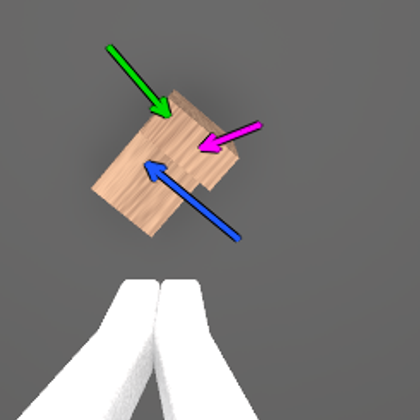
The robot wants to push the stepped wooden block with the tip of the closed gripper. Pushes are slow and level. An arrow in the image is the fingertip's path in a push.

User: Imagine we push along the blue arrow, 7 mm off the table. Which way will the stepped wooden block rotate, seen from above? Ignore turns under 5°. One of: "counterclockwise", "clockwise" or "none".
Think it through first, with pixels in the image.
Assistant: The push goes from (237, 238) to (148, 164).
In the image, it goes mostly left.
The center of mass is at (173, 153). Projected to the push's height, it's at (174, 148).
The push's line passes below the center of mass.
Pushing left, below the center of mass, turns it clockwise.
Answer: clockwise
